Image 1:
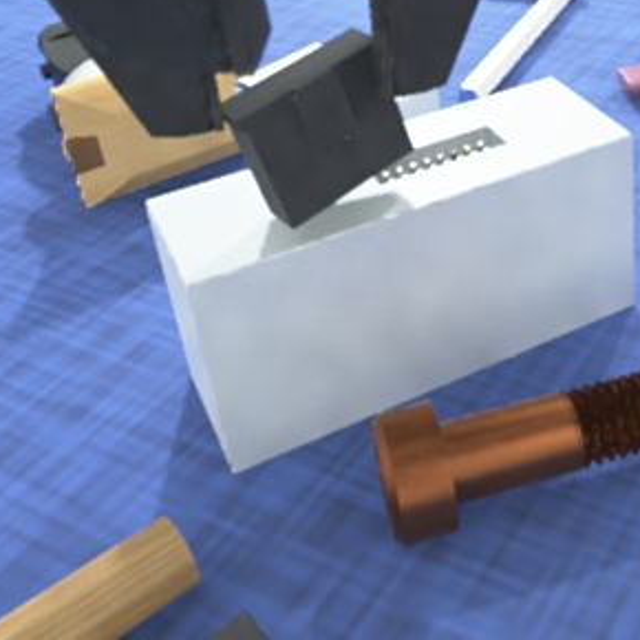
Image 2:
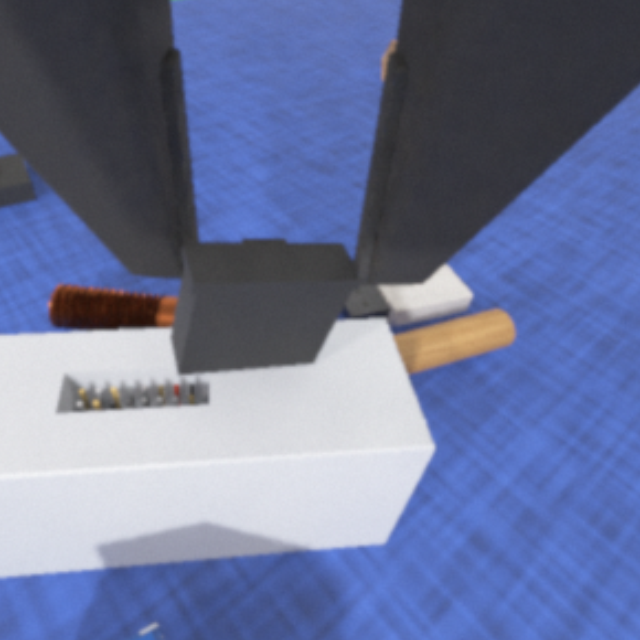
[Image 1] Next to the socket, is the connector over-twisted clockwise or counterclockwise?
counterclockwise
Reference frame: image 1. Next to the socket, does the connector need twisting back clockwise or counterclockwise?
clockwise
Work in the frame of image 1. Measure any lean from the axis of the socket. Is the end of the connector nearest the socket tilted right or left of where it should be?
right
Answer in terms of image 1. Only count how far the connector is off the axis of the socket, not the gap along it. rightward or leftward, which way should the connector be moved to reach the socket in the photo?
rightward
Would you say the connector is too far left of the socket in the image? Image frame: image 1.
Yes
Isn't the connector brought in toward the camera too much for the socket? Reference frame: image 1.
Yes
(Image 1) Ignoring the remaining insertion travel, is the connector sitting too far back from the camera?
No.
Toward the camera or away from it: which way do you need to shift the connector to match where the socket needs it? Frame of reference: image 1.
Away
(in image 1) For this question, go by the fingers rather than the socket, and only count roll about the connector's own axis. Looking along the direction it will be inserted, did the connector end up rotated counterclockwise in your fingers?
Yes
